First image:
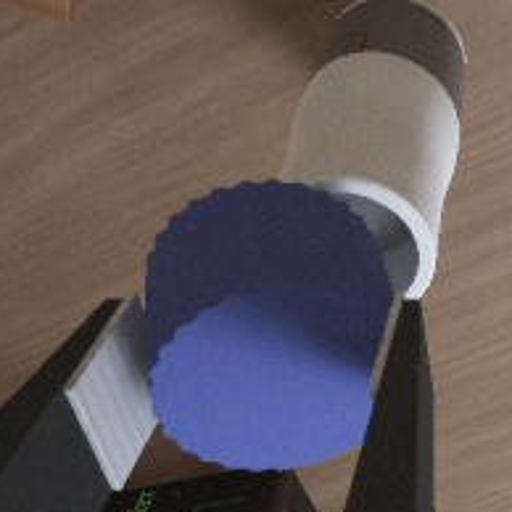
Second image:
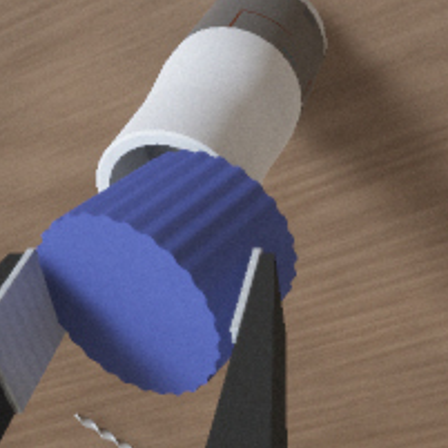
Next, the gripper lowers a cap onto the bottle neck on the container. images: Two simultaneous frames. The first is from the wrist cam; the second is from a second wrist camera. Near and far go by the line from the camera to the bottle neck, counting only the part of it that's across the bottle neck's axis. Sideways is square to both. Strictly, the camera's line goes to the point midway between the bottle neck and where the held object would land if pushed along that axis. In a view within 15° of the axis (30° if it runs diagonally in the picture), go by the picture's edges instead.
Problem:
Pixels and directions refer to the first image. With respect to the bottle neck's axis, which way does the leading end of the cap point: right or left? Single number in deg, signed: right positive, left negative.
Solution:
-17.5

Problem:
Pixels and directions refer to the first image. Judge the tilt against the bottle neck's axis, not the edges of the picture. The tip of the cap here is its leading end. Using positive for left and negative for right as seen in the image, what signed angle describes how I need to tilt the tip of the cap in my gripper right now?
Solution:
-17.5°
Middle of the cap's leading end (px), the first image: [268, 275]
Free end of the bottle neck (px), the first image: [346, 255]
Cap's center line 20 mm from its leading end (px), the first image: [285, 365]
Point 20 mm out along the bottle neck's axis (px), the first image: [326, 334]
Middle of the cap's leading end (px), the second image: [214, 236]
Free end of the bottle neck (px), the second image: [171, 199]
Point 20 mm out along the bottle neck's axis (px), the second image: [131, 265]
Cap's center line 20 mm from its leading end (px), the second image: [141, 297]
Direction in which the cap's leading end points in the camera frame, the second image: [0.36, -0.50, 0.78]
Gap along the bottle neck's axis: 8.1 mm
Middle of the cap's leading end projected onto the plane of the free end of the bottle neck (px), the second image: [226, 211]
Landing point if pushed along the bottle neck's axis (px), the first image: [279, 245]
